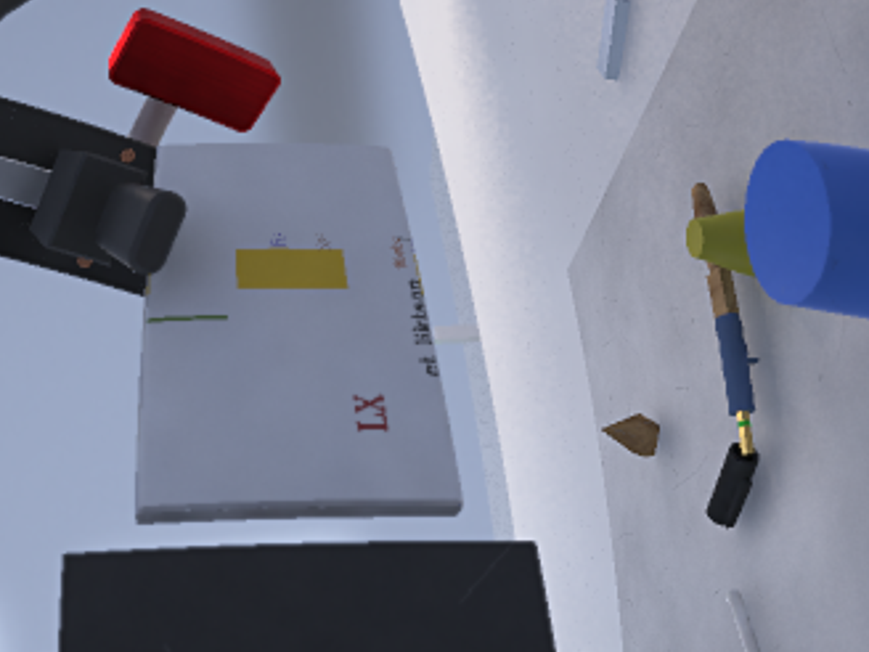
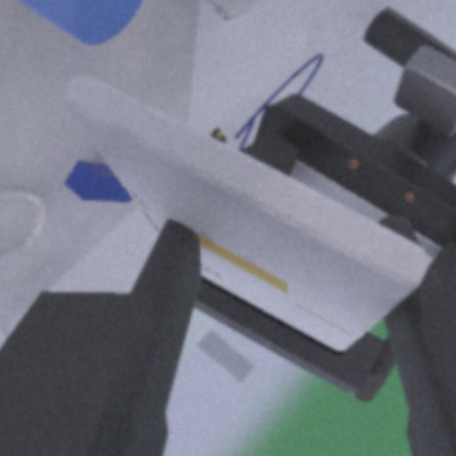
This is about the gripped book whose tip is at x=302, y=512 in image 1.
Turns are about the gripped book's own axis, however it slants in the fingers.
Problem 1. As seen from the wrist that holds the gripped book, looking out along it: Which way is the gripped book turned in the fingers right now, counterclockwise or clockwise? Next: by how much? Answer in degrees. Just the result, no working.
Clockwise, 29 degrees
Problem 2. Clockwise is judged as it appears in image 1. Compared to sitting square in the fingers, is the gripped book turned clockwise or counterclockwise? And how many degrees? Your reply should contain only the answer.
Counterclockwise, 29 degrees
